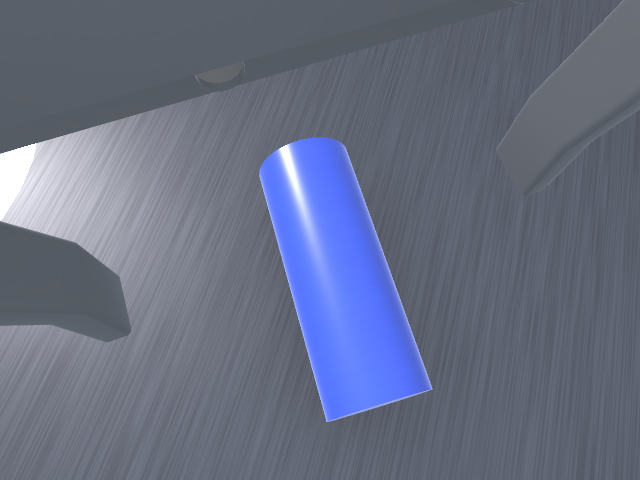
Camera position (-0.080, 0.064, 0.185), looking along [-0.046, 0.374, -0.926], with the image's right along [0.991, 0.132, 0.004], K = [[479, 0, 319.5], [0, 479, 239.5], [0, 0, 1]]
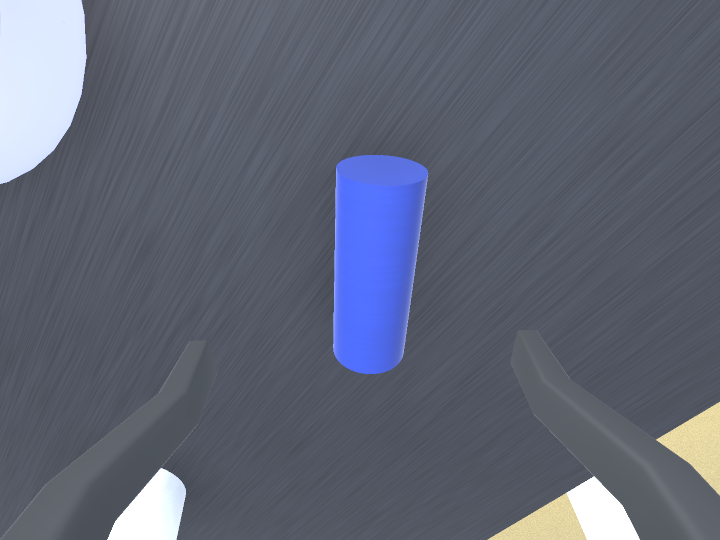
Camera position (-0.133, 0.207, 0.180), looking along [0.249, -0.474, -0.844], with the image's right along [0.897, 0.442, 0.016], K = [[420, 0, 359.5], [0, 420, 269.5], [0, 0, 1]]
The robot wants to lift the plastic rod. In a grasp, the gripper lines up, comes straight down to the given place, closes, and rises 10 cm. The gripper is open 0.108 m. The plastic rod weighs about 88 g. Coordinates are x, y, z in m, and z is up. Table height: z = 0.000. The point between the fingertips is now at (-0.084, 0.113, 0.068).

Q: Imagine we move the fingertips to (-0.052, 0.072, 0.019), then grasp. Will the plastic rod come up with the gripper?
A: No

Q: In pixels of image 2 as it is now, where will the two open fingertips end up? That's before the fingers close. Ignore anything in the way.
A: (277, 363) and (483, 356)

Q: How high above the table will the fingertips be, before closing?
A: 0.019 m

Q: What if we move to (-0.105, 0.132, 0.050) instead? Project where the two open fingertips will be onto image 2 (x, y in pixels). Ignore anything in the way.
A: (182, 270) and (480, 261)

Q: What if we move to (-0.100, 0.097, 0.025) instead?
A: (194, 302) and (432, 294)

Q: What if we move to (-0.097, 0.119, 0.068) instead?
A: (181, 335) and (493, 325)

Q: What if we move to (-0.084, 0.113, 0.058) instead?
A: (221, 338) and (504, 328)
